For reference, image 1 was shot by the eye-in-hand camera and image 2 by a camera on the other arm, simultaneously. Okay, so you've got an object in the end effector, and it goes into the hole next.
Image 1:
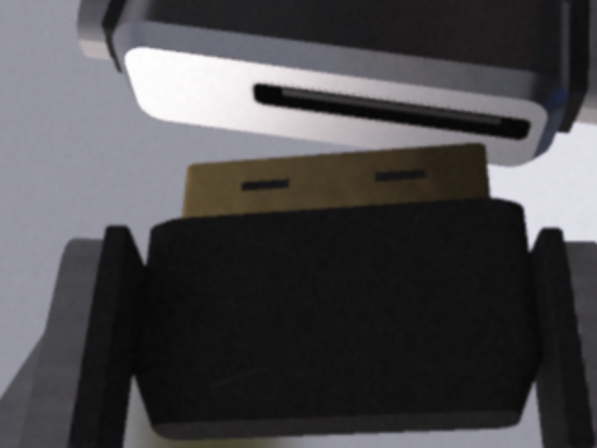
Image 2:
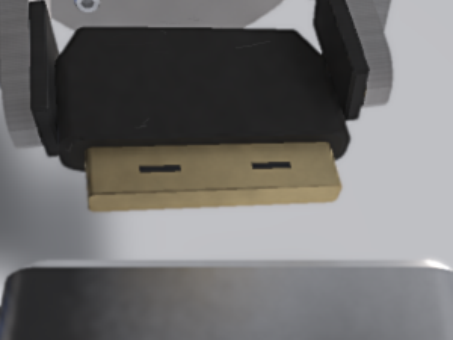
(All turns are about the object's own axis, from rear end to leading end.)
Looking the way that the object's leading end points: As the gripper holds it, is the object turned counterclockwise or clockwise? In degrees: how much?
counterclockwise, 8.4 degrees
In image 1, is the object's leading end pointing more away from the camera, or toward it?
away
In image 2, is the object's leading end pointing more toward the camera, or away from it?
toward
